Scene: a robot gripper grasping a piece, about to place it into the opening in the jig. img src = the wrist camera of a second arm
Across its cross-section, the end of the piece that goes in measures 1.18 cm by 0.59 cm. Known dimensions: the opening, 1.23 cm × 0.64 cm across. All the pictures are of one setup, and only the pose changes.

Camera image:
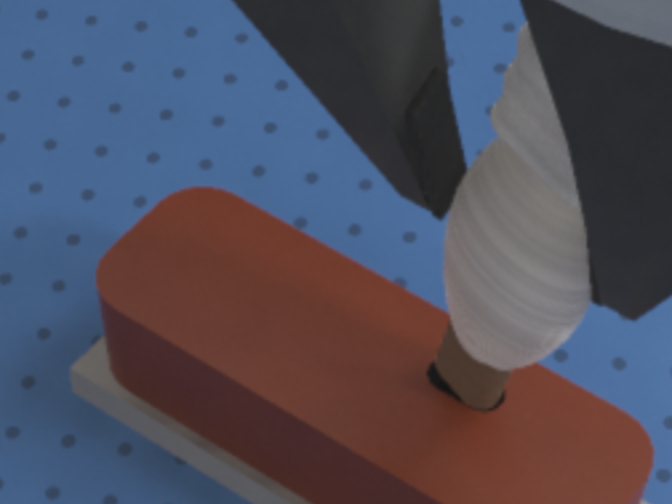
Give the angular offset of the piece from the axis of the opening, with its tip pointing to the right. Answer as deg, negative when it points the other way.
-9
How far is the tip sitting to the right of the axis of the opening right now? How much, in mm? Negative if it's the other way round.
0.0
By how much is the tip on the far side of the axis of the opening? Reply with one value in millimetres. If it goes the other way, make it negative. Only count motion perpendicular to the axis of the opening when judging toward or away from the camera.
-0.1
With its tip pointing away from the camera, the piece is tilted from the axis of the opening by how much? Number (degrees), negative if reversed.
2
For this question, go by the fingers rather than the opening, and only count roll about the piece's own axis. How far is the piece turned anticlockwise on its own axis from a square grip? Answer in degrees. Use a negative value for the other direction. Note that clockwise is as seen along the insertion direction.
-16

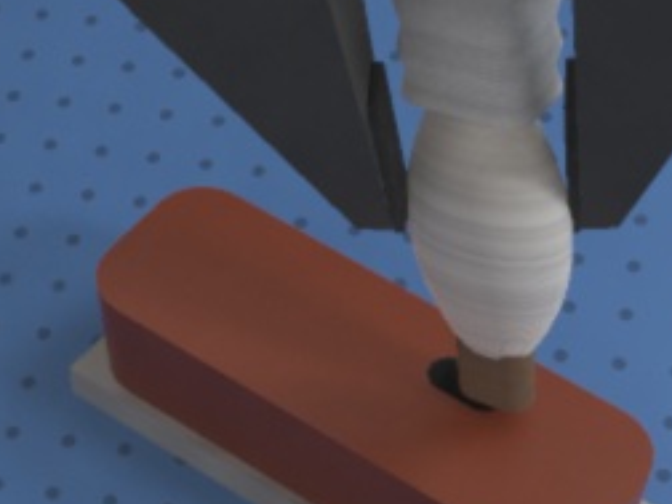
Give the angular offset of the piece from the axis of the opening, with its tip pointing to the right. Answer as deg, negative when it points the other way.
10
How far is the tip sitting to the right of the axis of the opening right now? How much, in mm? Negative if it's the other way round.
4.7
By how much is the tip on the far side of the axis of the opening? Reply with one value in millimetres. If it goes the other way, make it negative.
-2.5
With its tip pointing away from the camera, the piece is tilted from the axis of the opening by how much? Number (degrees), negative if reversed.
-8
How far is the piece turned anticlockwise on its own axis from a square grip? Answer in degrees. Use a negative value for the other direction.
-26

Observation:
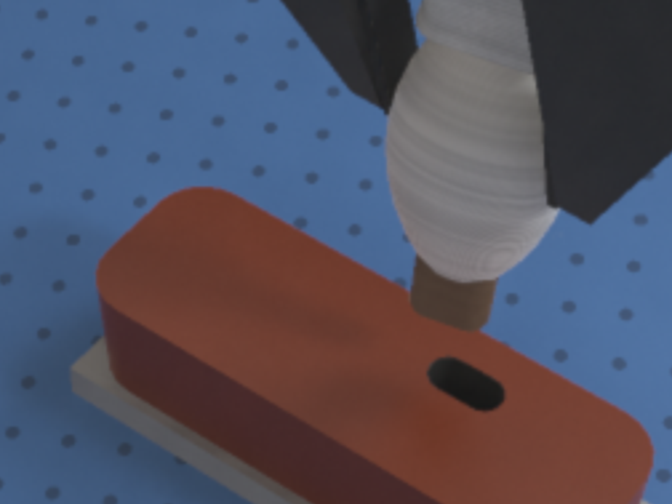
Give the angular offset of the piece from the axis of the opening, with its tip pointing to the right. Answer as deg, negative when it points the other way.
-2
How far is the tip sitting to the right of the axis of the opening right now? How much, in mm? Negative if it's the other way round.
-3.9
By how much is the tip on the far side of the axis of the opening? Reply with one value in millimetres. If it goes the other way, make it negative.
2.4
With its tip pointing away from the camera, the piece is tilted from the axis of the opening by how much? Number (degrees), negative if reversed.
0
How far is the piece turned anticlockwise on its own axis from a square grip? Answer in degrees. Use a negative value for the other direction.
13

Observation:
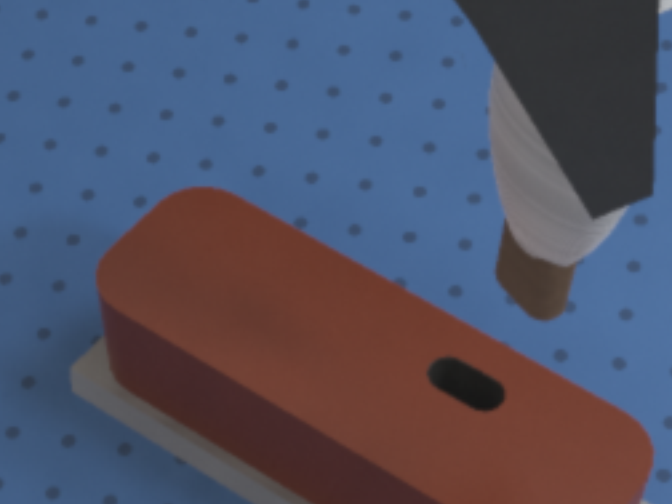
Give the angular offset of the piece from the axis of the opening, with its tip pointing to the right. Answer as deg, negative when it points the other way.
-1
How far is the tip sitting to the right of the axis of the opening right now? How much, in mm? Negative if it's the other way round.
6.5
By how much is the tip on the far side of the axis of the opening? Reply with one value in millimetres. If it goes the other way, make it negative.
-3.7
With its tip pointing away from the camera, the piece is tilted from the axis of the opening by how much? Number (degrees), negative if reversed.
-2
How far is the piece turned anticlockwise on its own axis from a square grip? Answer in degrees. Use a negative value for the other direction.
21

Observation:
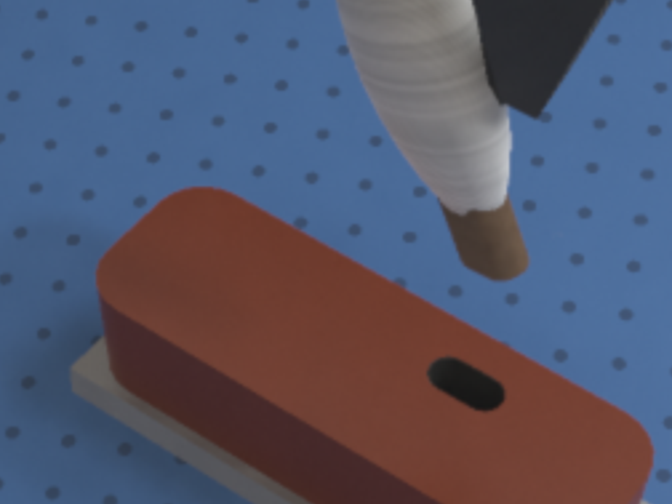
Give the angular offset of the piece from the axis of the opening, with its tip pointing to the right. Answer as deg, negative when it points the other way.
25
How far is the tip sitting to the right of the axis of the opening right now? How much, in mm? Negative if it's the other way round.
1.4
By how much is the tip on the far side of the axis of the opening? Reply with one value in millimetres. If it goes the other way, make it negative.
-3.6
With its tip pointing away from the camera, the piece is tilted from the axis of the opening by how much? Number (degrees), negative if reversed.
-14
